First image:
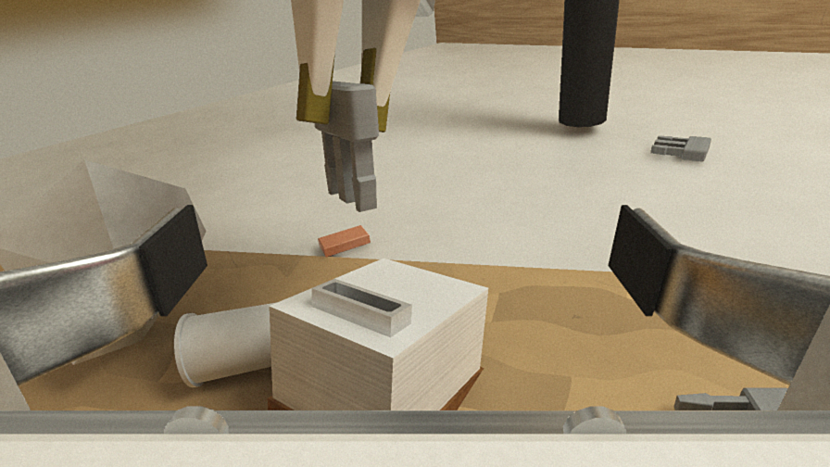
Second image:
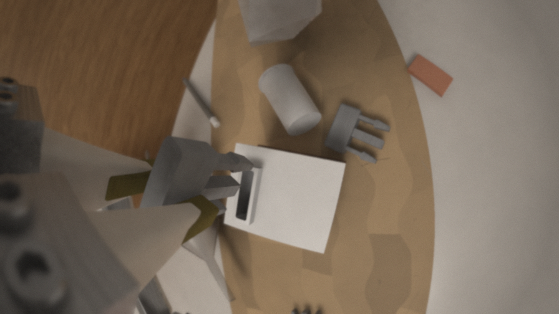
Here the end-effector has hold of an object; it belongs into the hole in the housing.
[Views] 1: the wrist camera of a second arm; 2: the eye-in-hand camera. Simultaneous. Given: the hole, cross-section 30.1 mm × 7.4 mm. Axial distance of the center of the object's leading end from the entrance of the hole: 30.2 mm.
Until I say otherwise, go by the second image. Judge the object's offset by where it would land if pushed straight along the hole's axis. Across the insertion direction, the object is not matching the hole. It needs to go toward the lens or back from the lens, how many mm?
Back from the lens, 13 mm.
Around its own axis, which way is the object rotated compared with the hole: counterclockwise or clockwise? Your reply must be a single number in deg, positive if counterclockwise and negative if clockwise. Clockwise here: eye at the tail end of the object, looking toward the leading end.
-24
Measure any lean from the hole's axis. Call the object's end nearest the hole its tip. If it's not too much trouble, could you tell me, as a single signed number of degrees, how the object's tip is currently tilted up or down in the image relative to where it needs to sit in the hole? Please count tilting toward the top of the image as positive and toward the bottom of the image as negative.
-5°
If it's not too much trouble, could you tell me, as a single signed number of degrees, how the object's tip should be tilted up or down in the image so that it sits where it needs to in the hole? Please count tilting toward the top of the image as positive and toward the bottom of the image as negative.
+5°
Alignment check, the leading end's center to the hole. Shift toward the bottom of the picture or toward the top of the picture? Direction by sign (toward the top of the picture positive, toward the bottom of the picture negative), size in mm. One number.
-6
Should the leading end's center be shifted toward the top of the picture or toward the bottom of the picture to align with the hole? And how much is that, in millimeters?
Down, 6 mm
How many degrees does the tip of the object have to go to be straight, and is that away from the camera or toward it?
6°, away from the camera
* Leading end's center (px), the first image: (351, 200)
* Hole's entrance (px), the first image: (360, 296)
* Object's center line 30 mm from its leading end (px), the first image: (342, 111)
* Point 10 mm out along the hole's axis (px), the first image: (361, 268)
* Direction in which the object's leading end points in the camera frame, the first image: [0.04, 0.92, 0.38]
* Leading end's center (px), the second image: (233, 185)
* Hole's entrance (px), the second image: (244, 195)
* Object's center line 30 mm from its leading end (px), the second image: (175, 190)
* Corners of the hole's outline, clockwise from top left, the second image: (242, 168), (254, 171), (246, 221), (235, 217)
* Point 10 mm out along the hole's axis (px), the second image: (235, 198)
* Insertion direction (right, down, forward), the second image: [0.29, 0.01, 0.96]
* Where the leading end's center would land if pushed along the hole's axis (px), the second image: (260, 179)
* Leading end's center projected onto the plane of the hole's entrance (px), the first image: (350, 280)
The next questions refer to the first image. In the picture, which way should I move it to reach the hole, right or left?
right
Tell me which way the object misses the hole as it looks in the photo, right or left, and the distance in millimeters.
Left, 4 millimeters
